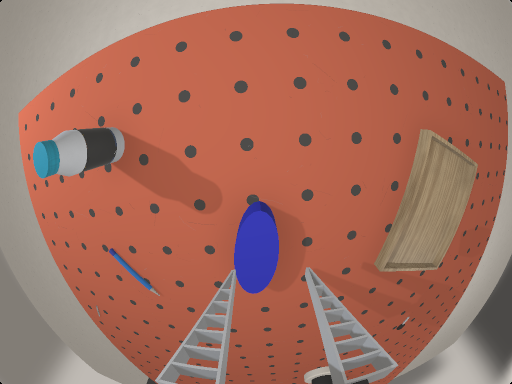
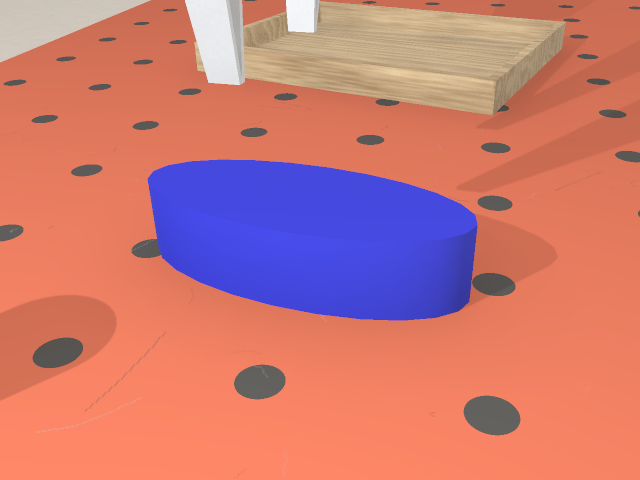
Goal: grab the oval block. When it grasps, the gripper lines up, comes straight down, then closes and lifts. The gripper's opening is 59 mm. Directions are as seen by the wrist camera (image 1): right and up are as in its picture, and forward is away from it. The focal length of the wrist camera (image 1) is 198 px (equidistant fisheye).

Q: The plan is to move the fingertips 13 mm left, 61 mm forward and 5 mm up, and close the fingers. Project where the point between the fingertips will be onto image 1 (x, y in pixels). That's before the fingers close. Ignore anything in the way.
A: [255, 248]

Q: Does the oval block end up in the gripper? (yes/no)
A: yes
